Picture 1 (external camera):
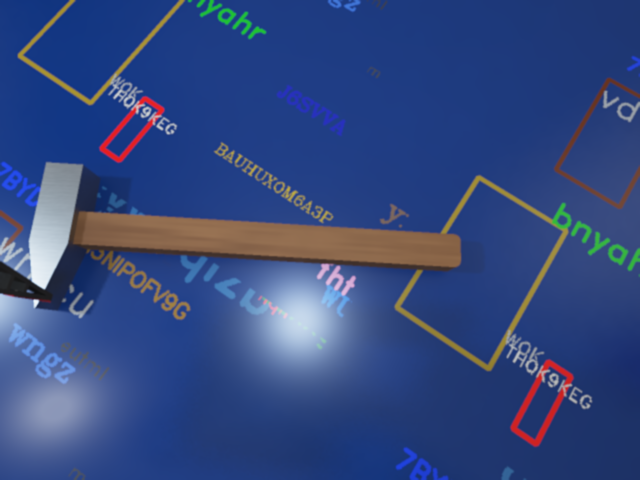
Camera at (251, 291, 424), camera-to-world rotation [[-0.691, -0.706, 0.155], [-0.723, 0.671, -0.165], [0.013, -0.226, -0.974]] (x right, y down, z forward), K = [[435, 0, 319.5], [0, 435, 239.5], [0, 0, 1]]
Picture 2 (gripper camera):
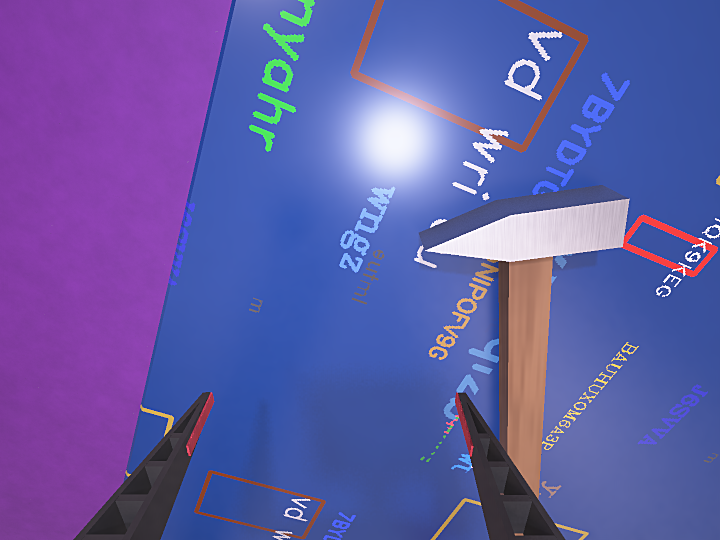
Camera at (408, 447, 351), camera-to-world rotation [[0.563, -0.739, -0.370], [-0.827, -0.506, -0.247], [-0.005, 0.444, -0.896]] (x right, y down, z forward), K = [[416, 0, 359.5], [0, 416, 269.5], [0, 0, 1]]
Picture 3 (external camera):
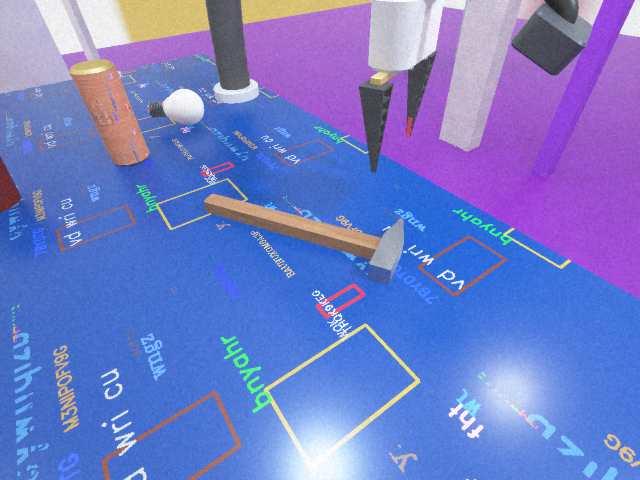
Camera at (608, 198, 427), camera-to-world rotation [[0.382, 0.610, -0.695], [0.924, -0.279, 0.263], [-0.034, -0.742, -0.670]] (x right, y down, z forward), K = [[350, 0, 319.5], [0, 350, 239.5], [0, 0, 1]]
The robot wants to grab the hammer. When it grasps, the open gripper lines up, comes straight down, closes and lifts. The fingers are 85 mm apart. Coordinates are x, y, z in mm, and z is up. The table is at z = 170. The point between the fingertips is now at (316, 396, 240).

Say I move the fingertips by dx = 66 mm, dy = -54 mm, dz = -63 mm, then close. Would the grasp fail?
No

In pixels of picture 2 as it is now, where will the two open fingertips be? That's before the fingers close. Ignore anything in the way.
(425, 258) and (610, 258)

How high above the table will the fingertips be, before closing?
7 mm

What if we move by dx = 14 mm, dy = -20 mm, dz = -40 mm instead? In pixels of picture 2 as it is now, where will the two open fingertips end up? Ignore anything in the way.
(298, 330) and (493, 330)

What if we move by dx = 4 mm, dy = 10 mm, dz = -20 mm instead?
(211, 342) and (431, 342)

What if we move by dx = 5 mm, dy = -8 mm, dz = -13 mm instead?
(248, 372) and (472, 372)

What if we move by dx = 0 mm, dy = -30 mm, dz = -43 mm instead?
(303, 357) and (486, 357)

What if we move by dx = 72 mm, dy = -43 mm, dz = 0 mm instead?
(439, 311) and (712, 311)

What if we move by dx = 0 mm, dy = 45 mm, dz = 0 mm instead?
(88, 337) and (349, 337)

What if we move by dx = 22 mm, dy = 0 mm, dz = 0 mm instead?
(242, 354) and (499, 354)

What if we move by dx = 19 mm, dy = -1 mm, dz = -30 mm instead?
(259, 313) and (472, 313)
